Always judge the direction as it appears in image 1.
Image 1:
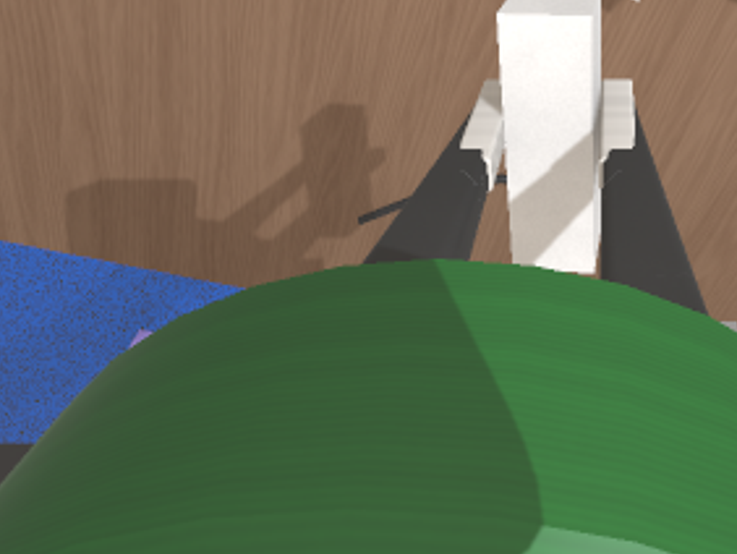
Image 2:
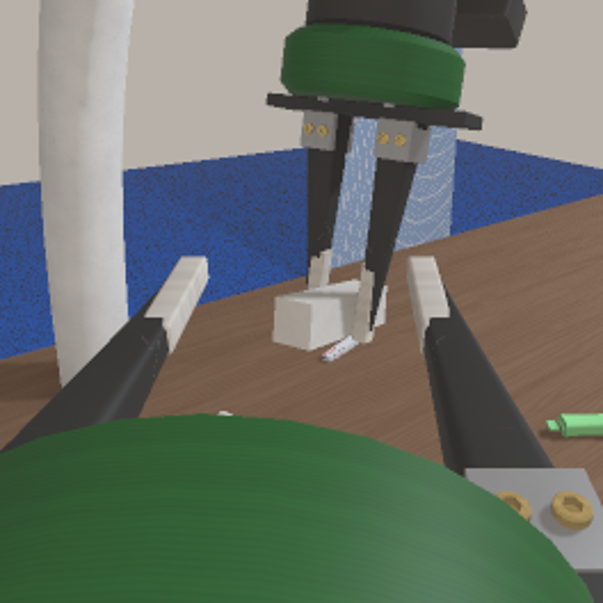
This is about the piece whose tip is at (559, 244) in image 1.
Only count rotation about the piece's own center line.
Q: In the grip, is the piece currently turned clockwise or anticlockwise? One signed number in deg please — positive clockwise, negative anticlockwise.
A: 5
